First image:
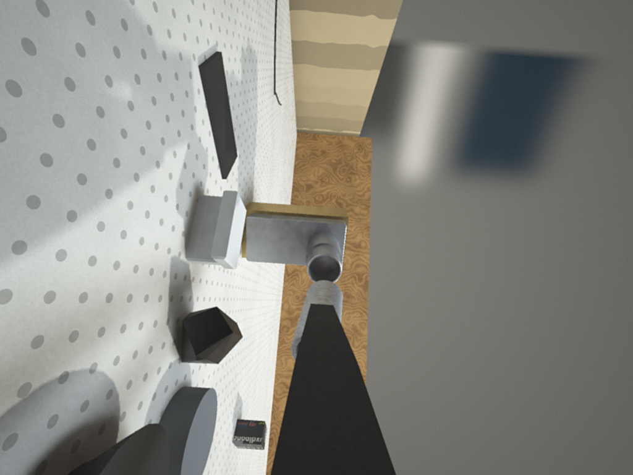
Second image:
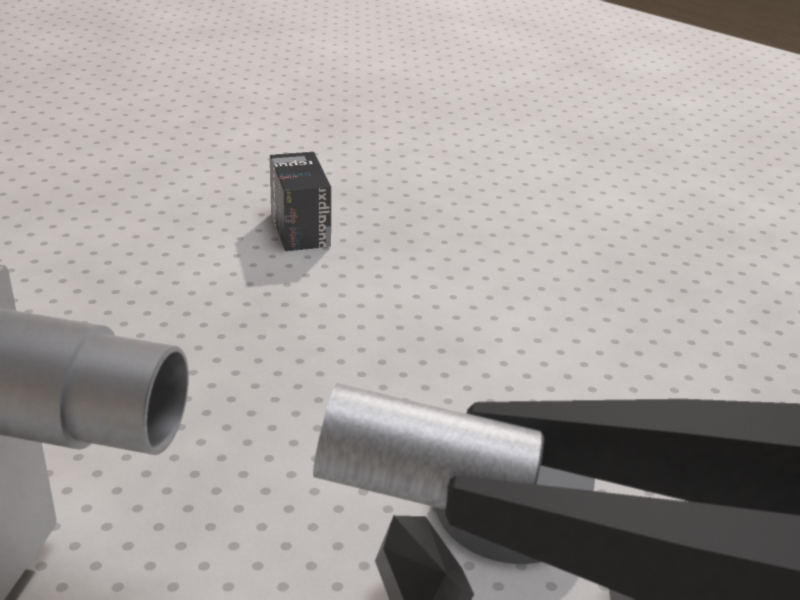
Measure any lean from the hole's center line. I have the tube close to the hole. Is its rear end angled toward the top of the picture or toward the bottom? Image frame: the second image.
Bottom
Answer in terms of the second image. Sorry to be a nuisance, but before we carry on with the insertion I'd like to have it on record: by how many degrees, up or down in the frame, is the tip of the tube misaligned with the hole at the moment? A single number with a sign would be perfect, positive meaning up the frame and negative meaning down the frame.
+3.6°
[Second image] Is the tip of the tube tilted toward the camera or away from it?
toward
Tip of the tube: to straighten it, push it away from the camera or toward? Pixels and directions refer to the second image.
Away
